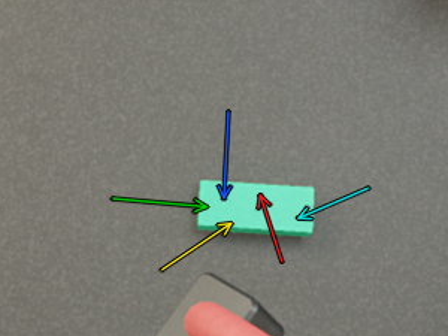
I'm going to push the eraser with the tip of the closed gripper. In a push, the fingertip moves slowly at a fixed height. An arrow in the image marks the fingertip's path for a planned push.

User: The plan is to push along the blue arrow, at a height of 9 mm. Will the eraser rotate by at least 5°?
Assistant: Yes
